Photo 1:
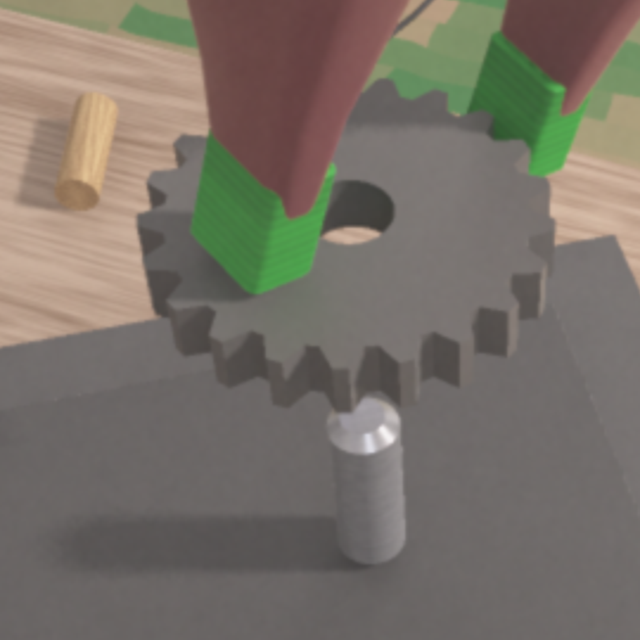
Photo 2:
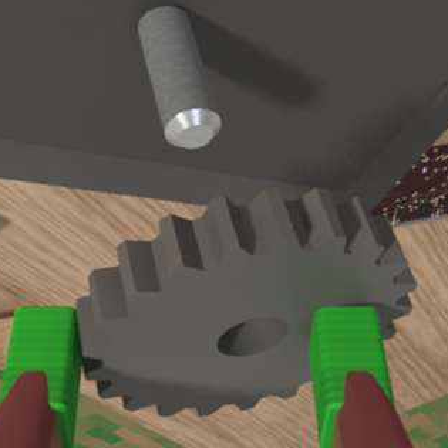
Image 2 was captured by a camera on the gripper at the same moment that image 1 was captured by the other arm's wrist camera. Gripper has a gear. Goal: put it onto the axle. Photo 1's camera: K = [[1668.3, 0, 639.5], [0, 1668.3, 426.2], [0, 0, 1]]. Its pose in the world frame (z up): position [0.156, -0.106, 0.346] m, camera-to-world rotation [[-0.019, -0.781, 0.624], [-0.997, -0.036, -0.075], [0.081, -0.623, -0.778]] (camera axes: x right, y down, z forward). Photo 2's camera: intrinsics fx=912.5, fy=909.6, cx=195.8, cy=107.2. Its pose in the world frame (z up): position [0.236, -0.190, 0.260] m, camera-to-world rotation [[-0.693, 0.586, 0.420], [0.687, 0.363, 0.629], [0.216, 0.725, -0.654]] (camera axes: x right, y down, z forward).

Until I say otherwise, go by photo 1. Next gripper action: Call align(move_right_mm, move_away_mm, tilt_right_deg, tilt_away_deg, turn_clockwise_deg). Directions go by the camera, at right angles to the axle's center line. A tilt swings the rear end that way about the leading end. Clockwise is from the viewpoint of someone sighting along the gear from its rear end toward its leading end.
align(-0.3, 0.2, 0, 0, 0)
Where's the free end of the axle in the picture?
(362, 416)
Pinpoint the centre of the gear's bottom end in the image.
(352, 258)
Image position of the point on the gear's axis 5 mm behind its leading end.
(350, 231)
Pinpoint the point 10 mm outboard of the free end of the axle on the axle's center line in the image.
(359, 372)
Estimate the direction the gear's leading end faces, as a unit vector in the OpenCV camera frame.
[-0.08, 0.62, 0.78]
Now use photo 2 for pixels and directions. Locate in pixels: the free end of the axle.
(195, 136)
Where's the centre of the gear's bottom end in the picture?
(239, 290)
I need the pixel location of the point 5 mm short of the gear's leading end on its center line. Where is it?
(247, 317)
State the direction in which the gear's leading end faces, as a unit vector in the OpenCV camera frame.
[-0.22, -0.72, 0.66]
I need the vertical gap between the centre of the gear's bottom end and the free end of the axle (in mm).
33.0 mm
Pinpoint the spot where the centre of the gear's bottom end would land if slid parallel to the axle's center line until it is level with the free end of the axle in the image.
(194, 135)
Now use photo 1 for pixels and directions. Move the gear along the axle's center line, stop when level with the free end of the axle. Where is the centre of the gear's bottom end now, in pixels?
(364, 417)
